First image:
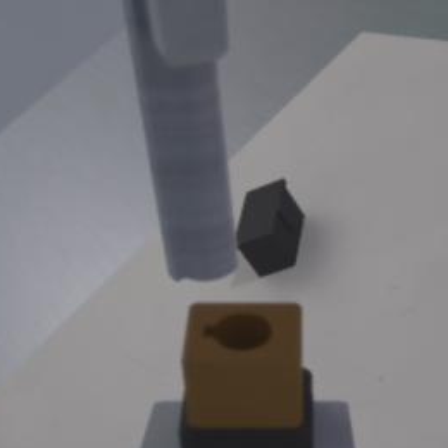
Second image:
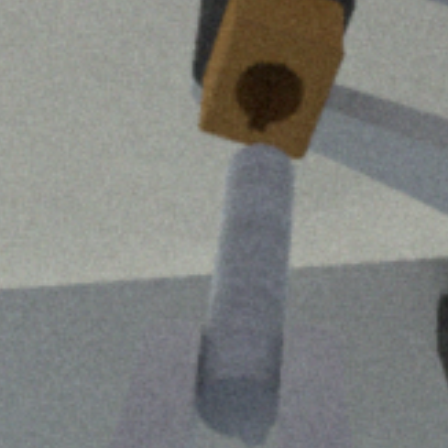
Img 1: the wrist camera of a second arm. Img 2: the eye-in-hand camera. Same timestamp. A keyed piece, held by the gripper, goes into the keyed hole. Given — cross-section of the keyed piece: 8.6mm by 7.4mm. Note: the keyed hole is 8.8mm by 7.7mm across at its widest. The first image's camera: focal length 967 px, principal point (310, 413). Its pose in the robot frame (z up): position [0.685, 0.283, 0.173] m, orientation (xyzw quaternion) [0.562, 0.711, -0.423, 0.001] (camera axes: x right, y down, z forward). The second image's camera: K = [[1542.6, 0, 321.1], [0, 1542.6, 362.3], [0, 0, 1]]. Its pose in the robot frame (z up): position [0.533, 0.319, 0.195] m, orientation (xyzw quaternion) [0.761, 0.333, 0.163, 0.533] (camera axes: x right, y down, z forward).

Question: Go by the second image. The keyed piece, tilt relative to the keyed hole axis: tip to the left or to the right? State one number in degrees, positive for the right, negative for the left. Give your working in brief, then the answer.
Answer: Tip at (260, 174)
30 mm back along its center line: (243, 360)
If it were straight, that would be at (251, 352)
The difference has a component of 7.9 px to the left
At about 10.94 px/mm, that's 7.9 / 10.94 = 0.7 mm
Its tail end leans asin(0.7 / 30) = 1° that way, so its tip points to the right
So: 1
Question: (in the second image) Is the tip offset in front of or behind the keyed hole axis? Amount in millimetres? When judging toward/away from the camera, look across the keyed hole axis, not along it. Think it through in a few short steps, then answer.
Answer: The second image: tip at (260, 174), keyed hole at (270, 93)
The first image: tip at (207, 263), keyed hole at (243, 330)
Let g be the gap along the axis, d the offset away from the second image's camera, and s the offset to the right in the second image
s ≈ -0.6 mm
In the second image it looks 8.5 mm out along the axis: 0.5 g + 0.87 d = 8.5
In the first image it looks 8.3 mm out along the axis: 0.78 g - 0.11 d - 0.62 s = 8.3
Solving: g = 10.7 mm, d = 3.6 mm
So: 3.6 mm behind
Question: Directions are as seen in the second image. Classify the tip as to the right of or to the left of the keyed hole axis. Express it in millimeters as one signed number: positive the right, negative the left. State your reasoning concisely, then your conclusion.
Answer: Tip at (260, 174), keyed hole at (270, 93)
Gap along the axis ≈ 10.7 mm
Pushed straight in, it lands at (263, 122)
Its miss has a component of 5.4 px to the left
Scale that way ≈ 9.03 px/mm
Offset = 5.4 / 9.03 = 0.6 mm
So: -0.6
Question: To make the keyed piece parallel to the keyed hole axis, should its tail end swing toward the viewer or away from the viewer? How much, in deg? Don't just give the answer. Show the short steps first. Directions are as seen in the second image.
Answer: Tip at (260, 174)
30 mm back along its center line: (243, 360)
If it were straight, that would be at (251, 352)
The difference has a component of 8.6 px away from the viewer
At about 8.43 px/mm, that's 8.6 / 8.43 = 1.0 mm
Its tail end leans asin(1.0 / 30) = 2° that way, so its tip points toward the viewer
So: 2° toward
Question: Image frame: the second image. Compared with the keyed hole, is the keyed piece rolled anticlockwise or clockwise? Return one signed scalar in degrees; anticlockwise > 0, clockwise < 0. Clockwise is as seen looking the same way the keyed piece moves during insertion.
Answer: 37
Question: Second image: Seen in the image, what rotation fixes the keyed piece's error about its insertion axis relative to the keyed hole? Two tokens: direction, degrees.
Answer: clockwise 37
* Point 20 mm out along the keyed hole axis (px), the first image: (234, 193)
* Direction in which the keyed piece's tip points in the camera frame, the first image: [0.04, 0.73, 0.68]
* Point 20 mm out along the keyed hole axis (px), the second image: (265, 193)
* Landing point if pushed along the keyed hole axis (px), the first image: (213, 332)
